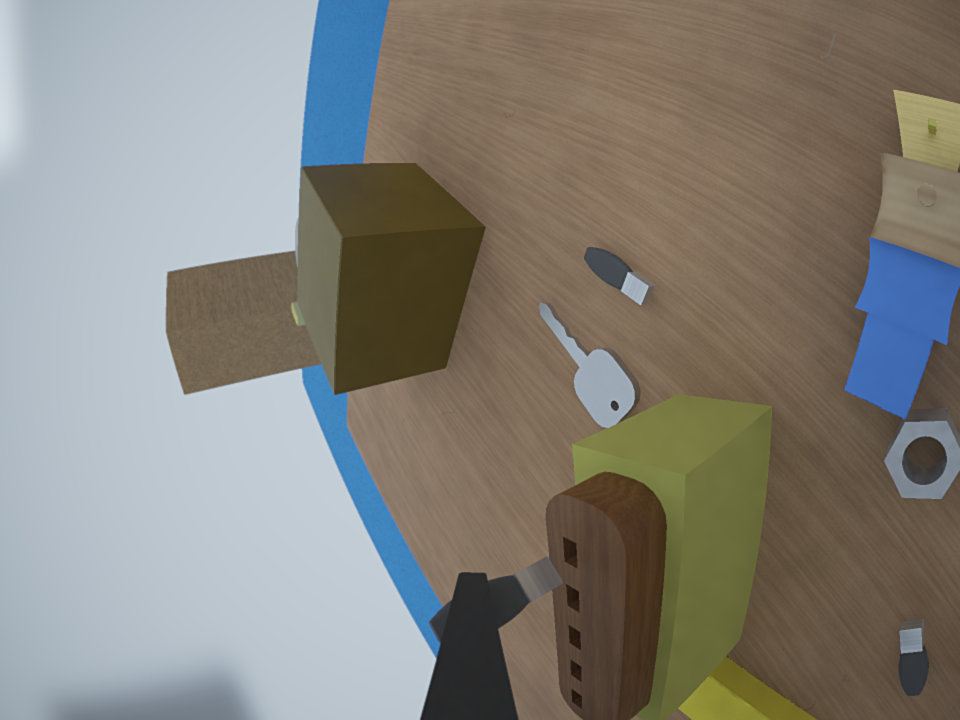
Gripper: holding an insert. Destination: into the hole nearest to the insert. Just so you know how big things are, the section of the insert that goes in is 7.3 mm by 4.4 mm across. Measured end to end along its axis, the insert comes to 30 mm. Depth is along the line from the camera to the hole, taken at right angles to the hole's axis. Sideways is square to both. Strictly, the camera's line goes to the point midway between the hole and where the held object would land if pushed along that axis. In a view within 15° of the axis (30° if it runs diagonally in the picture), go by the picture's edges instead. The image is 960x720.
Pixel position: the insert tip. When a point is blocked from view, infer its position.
x=551, y=571

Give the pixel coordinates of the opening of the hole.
x=570, y=552

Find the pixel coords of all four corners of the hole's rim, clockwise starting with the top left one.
x=562, y=536, x=576, y=543, x=577, y=568, x=564, y=561

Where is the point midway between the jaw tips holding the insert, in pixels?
x=473, y=594

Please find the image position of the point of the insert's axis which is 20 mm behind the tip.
x=477, y=611

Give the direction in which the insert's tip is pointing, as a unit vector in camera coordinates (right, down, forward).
[0.83, -0.20, 0.51]

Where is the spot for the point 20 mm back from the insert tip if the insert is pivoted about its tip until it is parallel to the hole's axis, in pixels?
x=478, y=612

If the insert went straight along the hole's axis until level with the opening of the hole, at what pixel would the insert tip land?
x=572, y=559

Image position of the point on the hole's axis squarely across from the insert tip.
x=549, y=564

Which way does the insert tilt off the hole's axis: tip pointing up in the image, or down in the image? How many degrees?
0.3 degrees down

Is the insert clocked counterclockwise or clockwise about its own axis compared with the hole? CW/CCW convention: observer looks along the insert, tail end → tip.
counterclockwise

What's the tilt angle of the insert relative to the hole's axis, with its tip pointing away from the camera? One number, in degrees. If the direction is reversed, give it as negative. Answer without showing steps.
-0.3

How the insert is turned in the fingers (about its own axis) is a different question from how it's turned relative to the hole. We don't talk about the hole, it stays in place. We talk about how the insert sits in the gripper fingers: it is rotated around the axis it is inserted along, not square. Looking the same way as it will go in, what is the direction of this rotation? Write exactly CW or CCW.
CW
